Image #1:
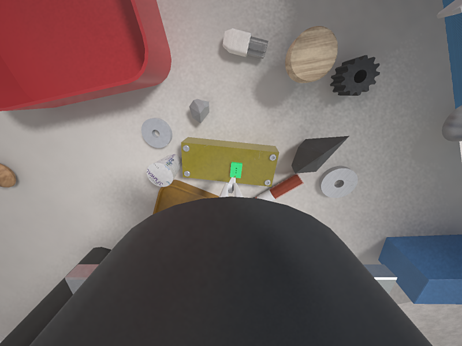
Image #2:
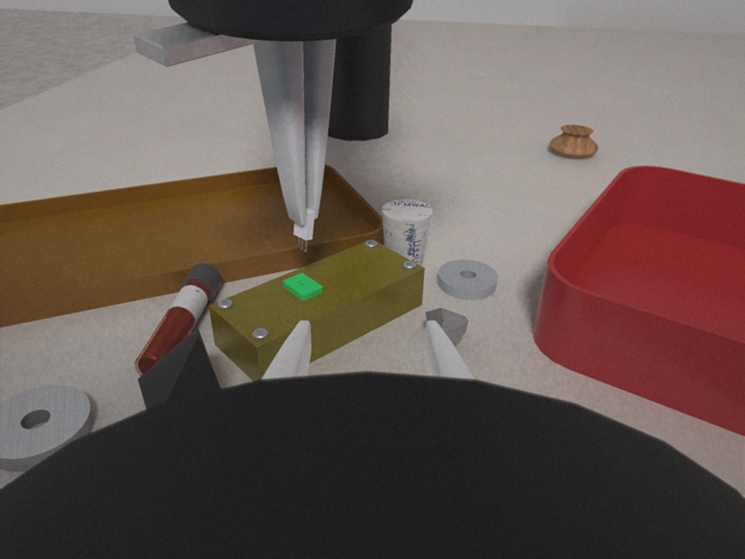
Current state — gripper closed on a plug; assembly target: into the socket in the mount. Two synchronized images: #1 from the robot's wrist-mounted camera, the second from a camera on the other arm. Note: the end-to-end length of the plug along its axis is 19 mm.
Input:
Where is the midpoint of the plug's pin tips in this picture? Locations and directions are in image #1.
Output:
(235, 178)
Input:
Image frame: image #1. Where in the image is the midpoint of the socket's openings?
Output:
(236, 170)
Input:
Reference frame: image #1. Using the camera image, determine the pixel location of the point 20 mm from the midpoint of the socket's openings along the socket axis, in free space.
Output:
(235, 179)
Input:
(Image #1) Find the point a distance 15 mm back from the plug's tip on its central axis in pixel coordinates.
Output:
(231, 186)
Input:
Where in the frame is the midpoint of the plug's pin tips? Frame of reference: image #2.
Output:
(301, 249)
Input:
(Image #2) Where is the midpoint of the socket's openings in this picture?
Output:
(302, 284)
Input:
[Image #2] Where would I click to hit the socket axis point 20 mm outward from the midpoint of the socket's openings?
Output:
(300, 246)
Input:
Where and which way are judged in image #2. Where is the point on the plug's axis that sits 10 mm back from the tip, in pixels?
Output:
(303, 228)
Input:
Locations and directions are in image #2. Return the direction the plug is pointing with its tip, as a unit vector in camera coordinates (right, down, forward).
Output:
[-0.13, 0.90, 0.41]
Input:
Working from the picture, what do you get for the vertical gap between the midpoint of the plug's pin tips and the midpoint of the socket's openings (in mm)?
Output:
19 mm
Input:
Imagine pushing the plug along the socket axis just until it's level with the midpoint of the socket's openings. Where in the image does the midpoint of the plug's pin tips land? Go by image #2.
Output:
(303, 284)
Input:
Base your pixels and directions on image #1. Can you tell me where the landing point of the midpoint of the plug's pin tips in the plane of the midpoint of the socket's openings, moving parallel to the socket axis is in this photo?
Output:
(236, 170)
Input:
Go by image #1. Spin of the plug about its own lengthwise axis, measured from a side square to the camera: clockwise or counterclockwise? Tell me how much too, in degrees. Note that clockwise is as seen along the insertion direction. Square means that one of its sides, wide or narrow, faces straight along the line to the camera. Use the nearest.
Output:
Unclear from this view: probably between 16° counterclockwise and 60° counterclockwise. A closer look or another angle would help.
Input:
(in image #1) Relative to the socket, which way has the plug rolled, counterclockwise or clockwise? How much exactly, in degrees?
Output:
counterclockwise, 5°
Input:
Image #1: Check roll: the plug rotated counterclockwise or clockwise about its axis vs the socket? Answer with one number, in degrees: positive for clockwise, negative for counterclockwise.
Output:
-5
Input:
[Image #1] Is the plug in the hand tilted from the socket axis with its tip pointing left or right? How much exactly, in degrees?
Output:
right, 10°
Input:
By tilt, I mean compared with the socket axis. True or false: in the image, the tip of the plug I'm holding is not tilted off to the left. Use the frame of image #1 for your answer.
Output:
True
